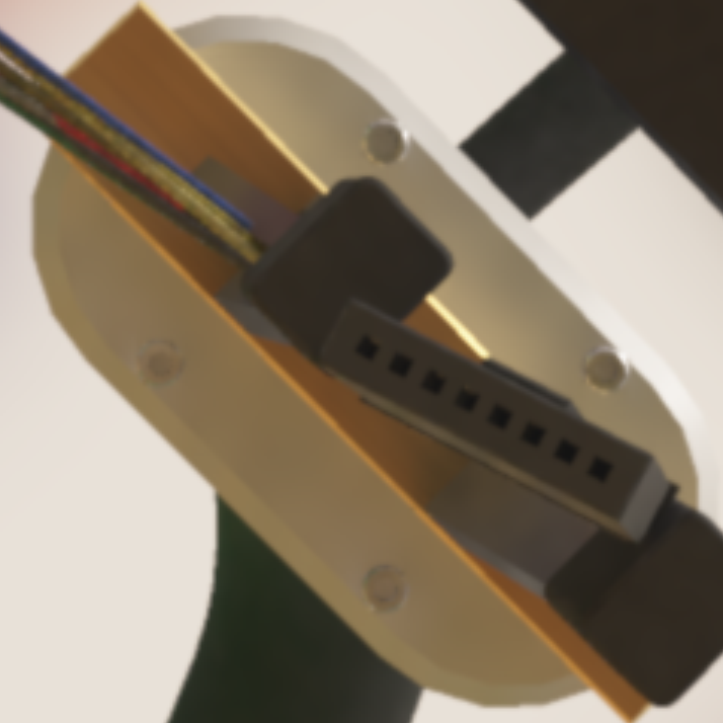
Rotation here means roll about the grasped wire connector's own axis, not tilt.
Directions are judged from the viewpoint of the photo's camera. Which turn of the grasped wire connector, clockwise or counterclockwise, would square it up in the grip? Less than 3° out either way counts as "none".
Clockwise
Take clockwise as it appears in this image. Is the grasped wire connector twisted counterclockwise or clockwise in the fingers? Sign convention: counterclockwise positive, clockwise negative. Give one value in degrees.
18
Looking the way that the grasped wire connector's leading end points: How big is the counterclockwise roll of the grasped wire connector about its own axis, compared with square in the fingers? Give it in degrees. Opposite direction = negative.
-18
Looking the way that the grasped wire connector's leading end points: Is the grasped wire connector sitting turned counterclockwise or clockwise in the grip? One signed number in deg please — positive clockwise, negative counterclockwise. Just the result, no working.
18
